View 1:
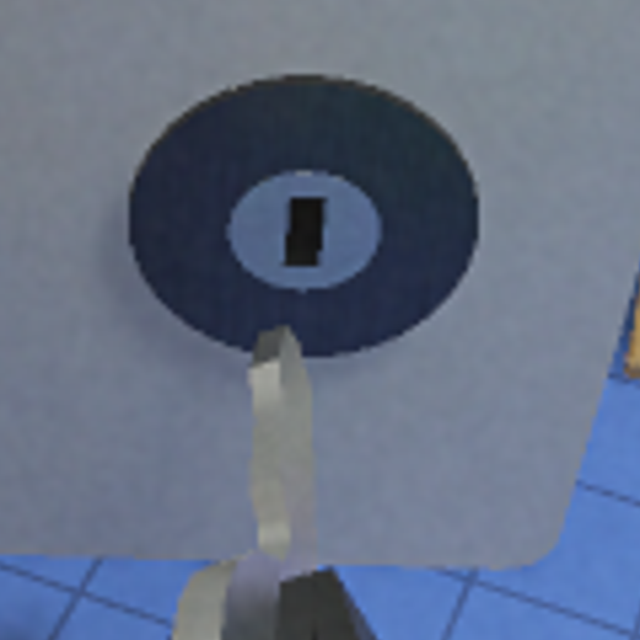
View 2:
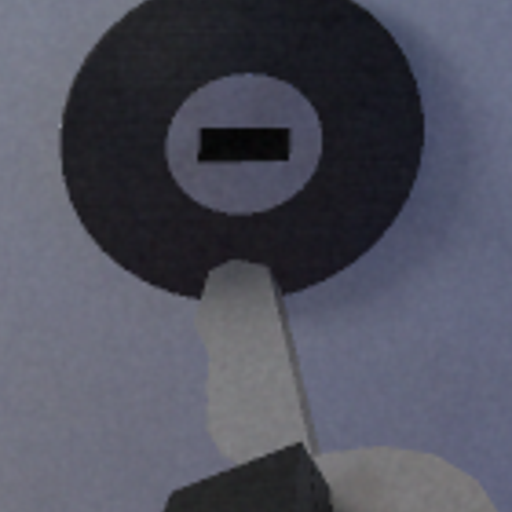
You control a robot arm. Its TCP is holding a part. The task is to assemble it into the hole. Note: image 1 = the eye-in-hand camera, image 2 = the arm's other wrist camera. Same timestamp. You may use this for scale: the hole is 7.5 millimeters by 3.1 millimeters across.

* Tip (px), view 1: [278, 337]
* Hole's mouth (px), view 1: [304, 232]
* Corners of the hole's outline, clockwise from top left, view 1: [289, 196], [326, 198], [319, 267], [283, 265]
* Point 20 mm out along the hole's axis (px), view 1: [311, 402]
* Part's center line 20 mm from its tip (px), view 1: [282, 535]
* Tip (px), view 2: [228, 277]
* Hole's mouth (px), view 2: [244, 144]
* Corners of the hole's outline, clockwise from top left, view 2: [199, 127], [291, 127], [289, 161], [197, 162]
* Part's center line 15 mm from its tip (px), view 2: [252, 398]
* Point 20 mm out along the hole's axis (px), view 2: [270, 277]
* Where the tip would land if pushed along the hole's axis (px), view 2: [212, 173]
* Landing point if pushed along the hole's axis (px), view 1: [275, 207]
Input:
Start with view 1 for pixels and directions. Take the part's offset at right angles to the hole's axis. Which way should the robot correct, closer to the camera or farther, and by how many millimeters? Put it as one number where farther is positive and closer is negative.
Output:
+2.8 mm
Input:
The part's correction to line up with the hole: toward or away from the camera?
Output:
Away
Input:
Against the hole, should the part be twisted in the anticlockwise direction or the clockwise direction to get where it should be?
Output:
clockwise
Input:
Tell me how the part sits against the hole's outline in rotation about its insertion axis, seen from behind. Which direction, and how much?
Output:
Counterclockwise, 29 degrees
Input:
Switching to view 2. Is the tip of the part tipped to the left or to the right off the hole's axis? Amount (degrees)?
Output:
Left, 1°
